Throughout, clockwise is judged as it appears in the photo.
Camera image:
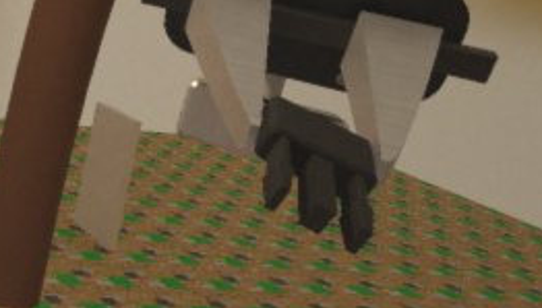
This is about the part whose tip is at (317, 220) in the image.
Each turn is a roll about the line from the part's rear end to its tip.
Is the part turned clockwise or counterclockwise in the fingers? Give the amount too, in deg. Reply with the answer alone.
Clockwise, 14°
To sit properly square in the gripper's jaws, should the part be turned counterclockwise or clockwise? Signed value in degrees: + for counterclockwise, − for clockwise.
14
